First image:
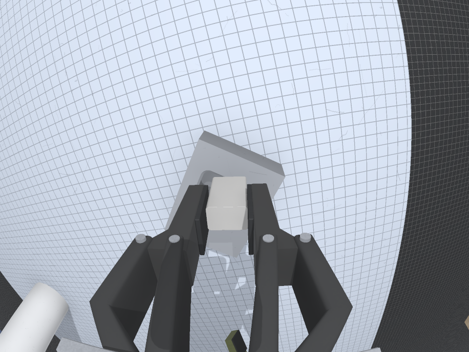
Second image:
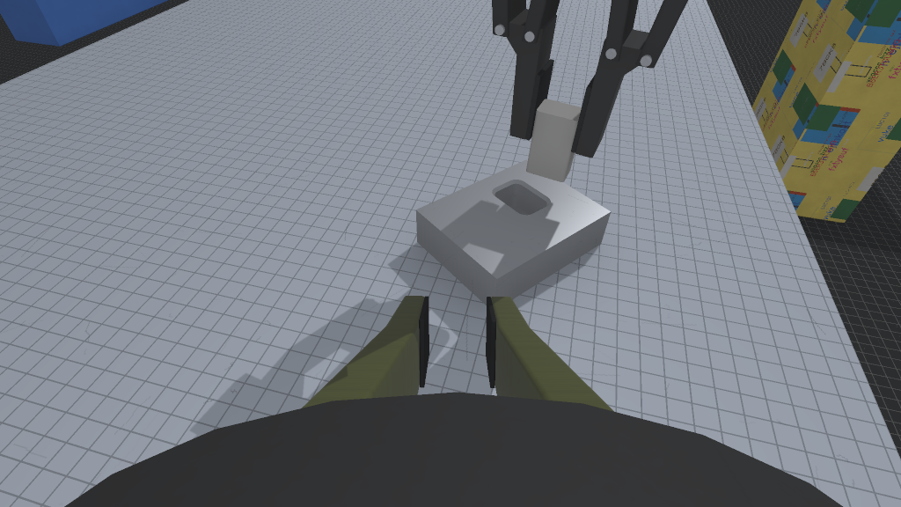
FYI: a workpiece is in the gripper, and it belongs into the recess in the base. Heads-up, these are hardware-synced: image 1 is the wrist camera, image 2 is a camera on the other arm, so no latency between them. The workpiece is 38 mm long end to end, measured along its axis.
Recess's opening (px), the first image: (217, 189)
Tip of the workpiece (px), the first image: (229, 187)
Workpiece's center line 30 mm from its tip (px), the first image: (227, 211)
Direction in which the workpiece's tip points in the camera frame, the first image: [0.02, -0.42, 0.91]
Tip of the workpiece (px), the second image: (548, 170)
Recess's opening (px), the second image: (521, 196)
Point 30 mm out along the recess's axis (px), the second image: (527, 152)
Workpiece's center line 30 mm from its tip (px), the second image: (558, 123)
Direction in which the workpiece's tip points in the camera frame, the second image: [-0.04, 0.71, 0.70]
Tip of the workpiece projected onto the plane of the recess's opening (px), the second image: (544, 192)
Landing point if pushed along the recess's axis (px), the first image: (231, 177)
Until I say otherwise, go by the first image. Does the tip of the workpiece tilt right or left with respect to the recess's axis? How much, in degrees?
Left, 2°
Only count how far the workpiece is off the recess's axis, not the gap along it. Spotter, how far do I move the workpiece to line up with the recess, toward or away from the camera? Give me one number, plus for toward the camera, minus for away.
-12.2 mm
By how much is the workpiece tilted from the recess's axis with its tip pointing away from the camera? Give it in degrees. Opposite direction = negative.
0
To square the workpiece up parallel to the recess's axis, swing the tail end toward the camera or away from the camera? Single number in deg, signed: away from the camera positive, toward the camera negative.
0
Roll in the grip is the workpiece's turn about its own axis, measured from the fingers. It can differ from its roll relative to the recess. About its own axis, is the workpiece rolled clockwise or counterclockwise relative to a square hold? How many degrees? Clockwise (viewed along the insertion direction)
0°
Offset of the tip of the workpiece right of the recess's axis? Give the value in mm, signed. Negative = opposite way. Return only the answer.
+8.5
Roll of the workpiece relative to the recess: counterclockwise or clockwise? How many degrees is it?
Counterclockwise, 26°
